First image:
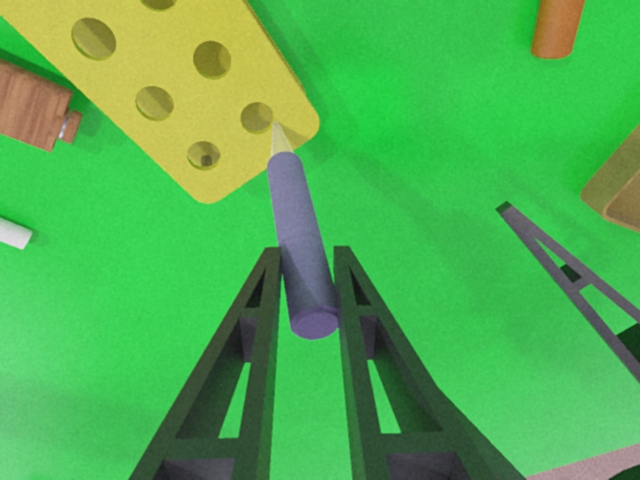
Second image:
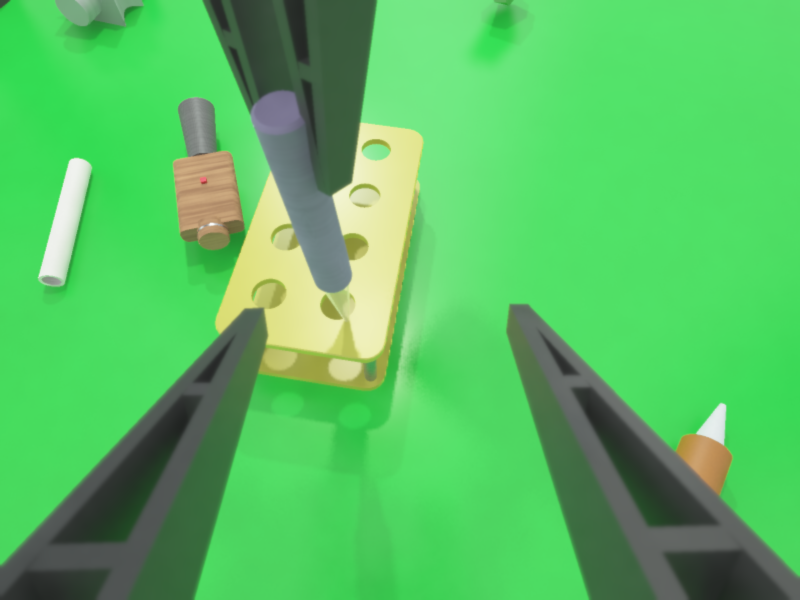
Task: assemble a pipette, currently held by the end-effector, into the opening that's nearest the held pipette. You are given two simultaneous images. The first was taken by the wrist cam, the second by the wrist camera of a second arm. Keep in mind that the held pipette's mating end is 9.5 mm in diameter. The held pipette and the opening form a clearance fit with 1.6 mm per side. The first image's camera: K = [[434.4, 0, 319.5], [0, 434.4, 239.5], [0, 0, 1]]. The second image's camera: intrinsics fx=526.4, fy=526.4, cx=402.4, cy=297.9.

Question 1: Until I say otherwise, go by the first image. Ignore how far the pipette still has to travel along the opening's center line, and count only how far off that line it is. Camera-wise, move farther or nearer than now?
Nearer

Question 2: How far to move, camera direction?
4 mm toward the camera.

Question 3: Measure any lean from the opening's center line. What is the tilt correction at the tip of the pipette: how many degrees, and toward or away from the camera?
2.7° away from the camera

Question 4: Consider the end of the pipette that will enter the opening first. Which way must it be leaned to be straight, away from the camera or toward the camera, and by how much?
Away from the camera, 2.7°

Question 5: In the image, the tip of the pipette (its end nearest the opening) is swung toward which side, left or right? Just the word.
right

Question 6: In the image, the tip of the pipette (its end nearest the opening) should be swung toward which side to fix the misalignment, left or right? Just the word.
left

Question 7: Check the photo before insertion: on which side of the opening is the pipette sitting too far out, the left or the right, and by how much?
The right, 6 mm

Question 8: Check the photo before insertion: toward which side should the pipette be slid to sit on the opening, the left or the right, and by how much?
The left, 6 mm

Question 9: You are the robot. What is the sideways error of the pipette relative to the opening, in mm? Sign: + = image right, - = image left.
+6 mm
